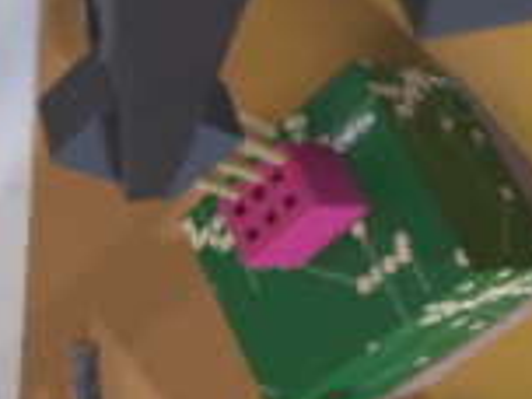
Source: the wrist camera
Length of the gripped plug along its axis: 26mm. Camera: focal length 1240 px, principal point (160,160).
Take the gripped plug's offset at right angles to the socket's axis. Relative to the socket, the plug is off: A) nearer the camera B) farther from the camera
A
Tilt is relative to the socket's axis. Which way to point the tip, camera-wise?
Away from the camera.
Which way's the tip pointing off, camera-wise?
Toward the camera.
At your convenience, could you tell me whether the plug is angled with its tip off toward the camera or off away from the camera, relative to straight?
Toward
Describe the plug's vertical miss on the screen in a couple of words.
Too far up
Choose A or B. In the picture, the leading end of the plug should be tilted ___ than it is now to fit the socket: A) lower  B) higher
B
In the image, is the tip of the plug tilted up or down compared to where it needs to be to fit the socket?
down
